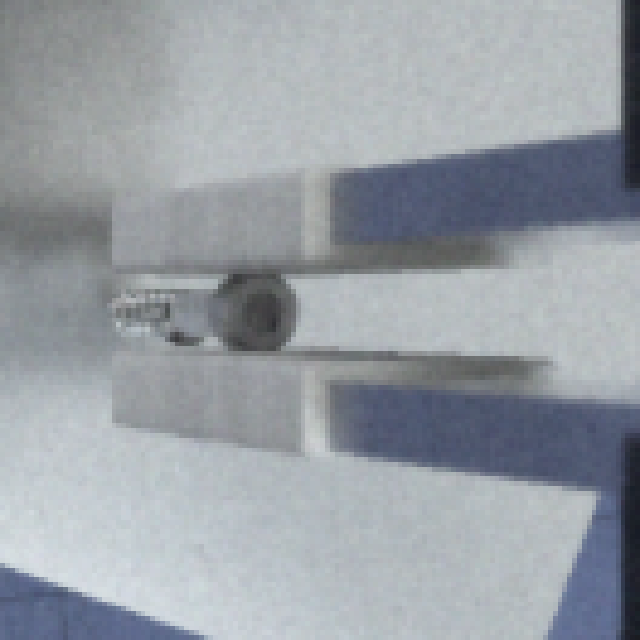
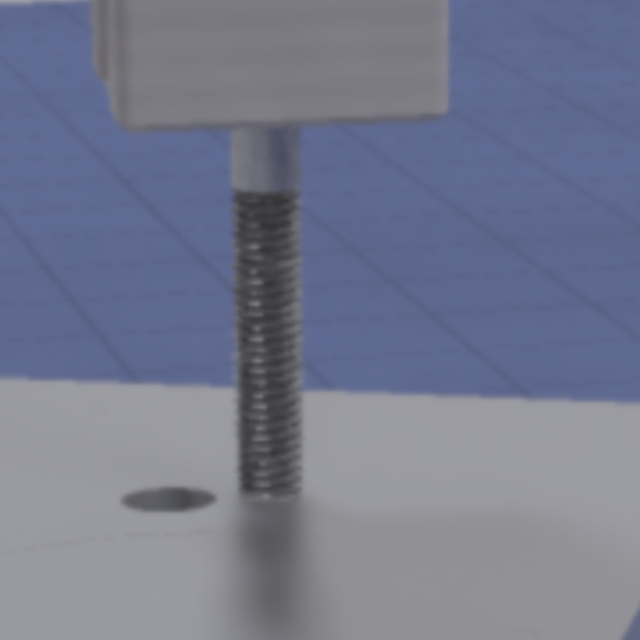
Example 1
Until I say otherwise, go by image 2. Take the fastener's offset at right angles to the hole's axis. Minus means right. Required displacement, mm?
5.6 mm
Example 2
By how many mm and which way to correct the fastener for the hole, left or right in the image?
5.6 mm left
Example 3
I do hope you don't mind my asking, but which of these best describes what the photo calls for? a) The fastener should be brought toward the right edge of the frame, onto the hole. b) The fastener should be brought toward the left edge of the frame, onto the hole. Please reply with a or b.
b
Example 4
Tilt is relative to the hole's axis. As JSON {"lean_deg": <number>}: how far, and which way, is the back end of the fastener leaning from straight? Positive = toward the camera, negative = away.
{"lean_deg": 2.7}
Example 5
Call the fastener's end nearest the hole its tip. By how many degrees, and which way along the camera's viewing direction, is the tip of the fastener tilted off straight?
2.7° away from the camera
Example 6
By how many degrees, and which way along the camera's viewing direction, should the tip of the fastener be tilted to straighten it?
2.7° toward the camera
